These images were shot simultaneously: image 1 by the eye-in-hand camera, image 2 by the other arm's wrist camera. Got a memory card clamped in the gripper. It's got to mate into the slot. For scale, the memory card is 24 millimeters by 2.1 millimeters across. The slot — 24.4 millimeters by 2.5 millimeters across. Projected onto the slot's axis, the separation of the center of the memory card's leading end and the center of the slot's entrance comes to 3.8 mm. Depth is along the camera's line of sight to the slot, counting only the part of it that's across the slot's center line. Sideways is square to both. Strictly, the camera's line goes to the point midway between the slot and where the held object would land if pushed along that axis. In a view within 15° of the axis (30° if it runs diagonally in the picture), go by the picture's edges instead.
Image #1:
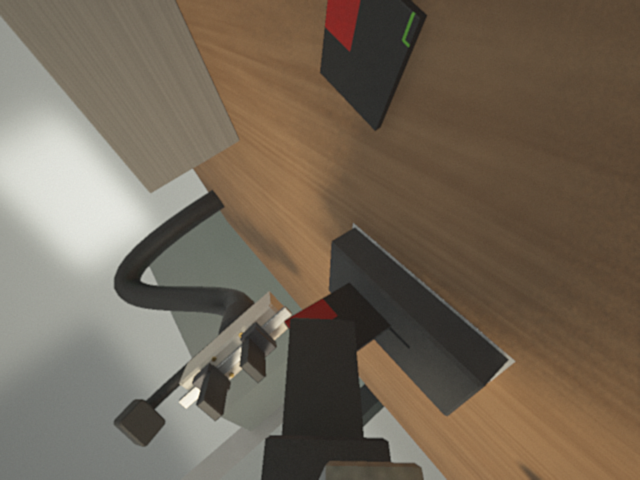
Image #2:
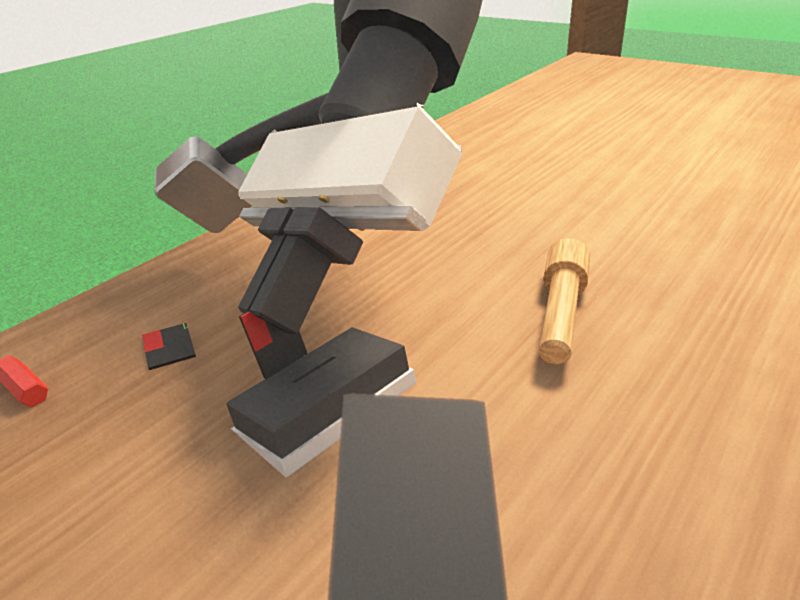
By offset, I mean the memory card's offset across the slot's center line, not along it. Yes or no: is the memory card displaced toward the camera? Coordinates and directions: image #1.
Yes
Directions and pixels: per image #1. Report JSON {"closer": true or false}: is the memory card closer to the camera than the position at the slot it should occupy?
{"closer": true}
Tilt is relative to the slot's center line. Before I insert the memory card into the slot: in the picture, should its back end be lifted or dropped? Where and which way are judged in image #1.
Dropped
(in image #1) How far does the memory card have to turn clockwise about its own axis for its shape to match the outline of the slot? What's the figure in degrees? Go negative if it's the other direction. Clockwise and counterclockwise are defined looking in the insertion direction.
0
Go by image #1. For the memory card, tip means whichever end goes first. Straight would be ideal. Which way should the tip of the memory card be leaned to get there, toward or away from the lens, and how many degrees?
Toward the lens, 5°
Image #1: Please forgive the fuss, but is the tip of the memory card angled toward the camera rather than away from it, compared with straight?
No
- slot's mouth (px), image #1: (387, 325)
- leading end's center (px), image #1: (369, 304)
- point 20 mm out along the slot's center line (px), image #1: (350, 354)
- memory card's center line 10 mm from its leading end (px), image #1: (349, 316)
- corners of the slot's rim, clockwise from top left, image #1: (366, 302), (410, 346), (409, 349), (366, 305)
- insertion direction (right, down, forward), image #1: [0.79, -0.46, 0.41]
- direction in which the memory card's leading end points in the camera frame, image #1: [0.80, -0.38, 0.47]
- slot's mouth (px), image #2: (314, 369)
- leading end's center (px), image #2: (286, 365)
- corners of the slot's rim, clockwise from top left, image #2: (291, 381), (333, 356), (336, 357), (295, 383)
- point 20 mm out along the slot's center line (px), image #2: (303, 331)
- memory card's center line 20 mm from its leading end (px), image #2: (271, 327)
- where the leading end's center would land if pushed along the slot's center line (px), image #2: (288, 372)
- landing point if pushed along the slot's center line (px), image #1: (375, 298)
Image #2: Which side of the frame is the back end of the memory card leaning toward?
Left
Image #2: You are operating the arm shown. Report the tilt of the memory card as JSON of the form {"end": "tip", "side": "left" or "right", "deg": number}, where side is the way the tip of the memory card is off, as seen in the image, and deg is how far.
{"end": "tip", "side": "right", "deg": 4}
